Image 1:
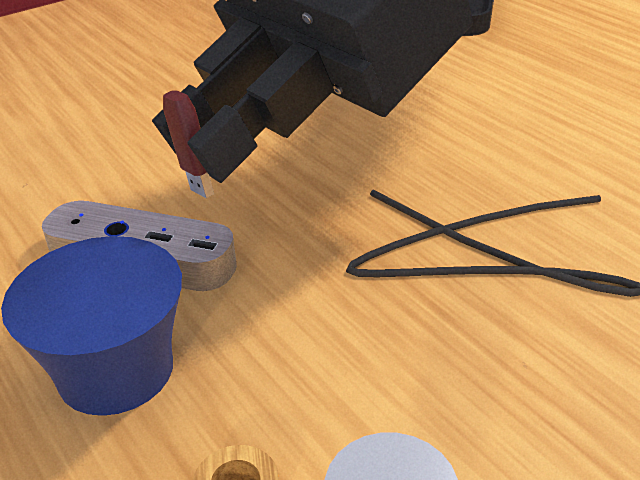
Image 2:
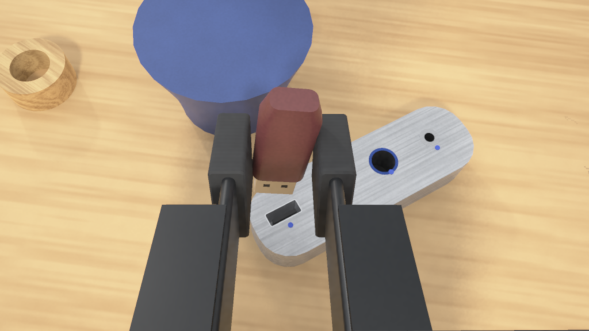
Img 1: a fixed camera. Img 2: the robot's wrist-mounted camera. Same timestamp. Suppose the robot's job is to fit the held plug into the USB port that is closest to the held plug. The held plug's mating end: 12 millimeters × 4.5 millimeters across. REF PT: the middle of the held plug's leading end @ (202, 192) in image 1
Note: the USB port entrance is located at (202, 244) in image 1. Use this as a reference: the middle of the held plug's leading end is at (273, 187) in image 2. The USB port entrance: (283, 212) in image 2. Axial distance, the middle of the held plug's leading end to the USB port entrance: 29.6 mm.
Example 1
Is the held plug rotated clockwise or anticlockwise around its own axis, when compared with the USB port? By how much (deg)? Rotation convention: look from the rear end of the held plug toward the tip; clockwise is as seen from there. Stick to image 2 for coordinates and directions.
Clockwise, 29°
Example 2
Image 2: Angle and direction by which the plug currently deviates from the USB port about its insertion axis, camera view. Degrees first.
29° clockwise
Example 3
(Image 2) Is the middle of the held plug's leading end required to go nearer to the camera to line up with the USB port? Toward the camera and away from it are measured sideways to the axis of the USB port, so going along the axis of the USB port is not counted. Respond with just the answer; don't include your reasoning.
No
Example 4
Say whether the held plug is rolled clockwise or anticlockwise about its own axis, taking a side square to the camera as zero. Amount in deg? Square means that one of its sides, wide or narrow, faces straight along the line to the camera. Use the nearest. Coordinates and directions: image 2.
Anticlockwise, 12°
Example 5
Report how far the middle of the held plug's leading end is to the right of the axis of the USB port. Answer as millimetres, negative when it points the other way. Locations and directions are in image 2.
-4
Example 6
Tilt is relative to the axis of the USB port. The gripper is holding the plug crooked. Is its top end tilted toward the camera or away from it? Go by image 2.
away
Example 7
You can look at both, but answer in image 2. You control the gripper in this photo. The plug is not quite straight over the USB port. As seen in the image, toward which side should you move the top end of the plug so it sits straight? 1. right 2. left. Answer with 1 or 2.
2
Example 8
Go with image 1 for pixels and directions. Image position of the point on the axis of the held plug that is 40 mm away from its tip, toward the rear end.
(179, 109)
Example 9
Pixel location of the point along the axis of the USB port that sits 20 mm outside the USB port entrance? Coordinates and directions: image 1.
(196, 208)
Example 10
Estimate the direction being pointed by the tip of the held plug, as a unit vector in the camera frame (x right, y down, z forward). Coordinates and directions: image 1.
[0.15, 0.80, 0.58]
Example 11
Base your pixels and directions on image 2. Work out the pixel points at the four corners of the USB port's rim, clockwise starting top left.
(265, 214), (294, 199), (301, 210), (271, 226)
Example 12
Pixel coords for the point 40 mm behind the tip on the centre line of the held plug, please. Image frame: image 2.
(290, 114)
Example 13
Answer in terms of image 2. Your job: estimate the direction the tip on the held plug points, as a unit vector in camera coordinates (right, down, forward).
[-0.14, 0.47, 0.87]
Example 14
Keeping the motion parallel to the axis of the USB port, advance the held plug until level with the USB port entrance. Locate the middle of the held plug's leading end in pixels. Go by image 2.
(273, 218)
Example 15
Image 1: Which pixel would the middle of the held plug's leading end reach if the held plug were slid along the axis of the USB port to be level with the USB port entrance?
(210, 246)
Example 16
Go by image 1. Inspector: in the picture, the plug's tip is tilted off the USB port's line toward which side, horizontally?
Right
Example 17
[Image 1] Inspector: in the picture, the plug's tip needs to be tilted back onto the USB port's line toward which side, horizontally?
Left
